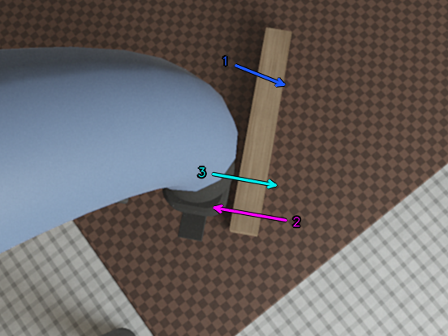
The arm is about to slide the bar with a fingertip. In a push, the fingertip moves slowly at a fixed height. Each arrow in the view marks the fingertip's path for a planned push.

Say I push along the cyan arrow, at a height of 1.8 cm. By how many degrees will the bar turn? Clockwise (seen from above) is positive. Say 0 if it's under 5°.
-21
